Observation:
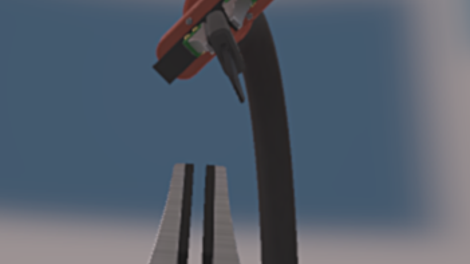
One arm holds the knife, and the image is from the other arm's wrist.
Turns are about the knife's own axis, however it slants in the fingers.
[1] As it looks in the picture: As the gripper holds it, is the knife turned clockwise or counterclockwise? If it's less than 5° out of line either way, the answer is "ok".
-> clockwise
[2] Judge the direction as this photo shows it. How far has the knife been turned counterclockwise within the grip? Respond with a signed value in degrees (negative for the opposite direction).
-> -19.2
